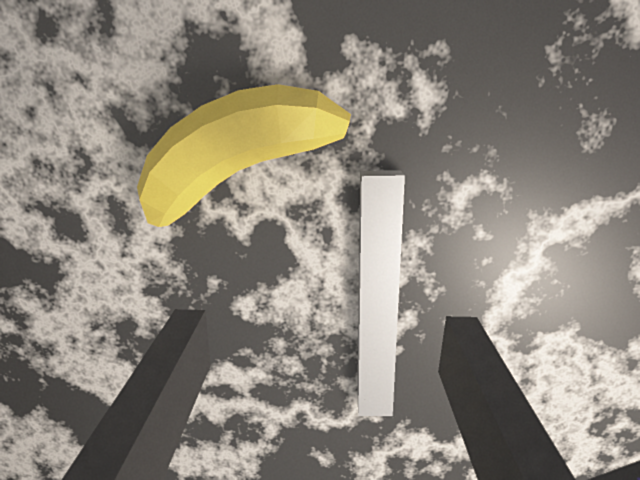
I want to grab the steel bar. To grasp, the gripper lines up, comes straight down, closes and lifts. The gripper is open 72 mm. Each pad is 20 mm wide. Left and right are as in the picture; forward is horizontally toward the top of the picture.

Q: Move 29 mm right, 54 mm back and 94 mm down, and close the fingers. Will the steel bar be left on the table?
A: No.
